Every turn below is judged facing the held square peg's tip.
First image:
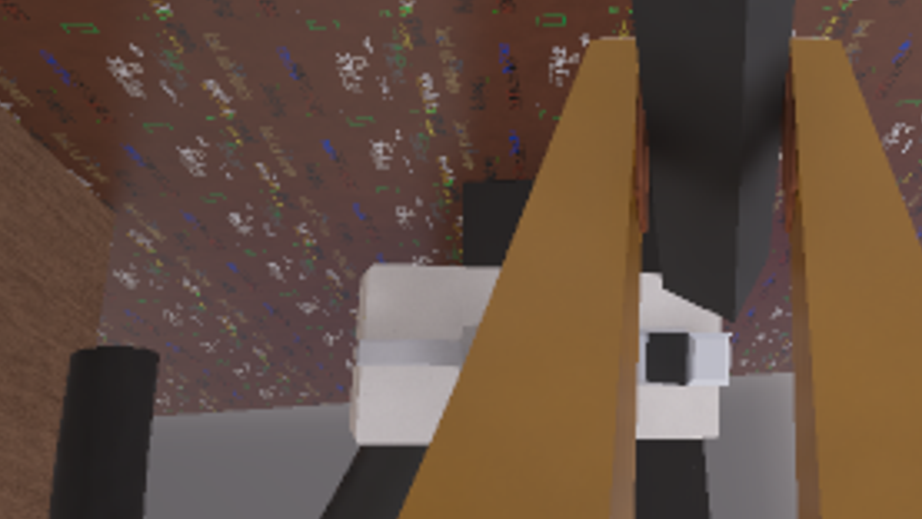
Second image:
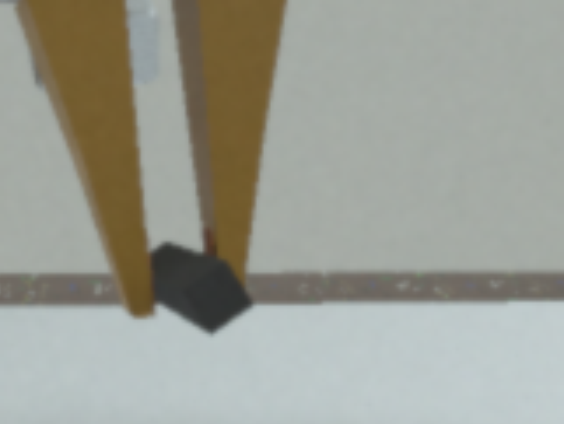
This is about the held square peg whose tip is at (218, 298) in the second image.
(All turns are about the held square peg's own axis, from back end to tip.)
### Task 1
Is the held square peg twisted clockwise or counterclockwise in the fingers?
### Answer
Counterclockwise
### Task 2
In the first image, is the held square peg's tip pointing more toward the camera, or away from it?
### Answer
Away
